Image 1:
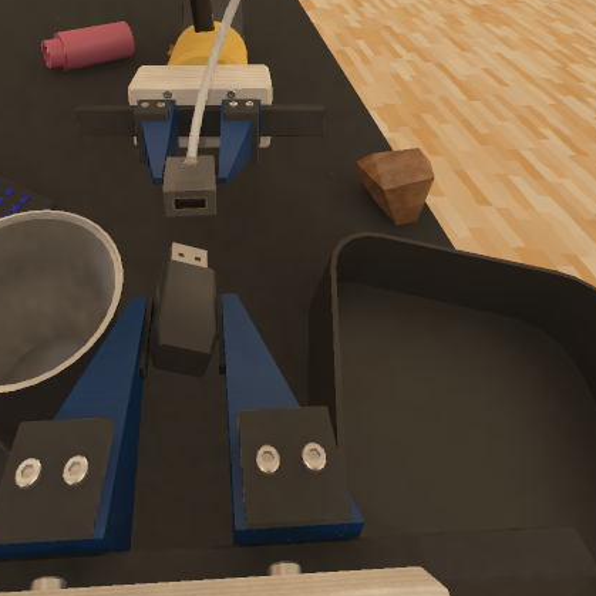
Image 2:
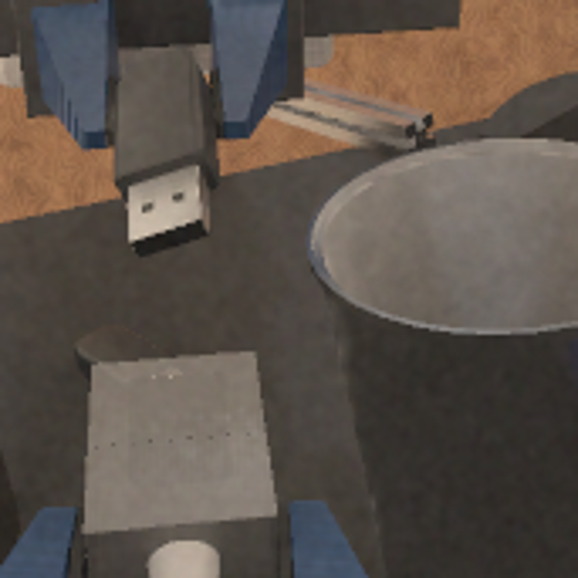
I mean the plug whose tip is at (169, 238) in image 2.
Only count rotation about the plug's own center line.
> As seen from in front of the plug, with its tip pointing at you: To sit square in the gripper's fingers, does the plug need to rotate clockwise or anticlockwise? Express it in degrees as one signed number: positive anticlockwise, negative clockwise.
-19.2
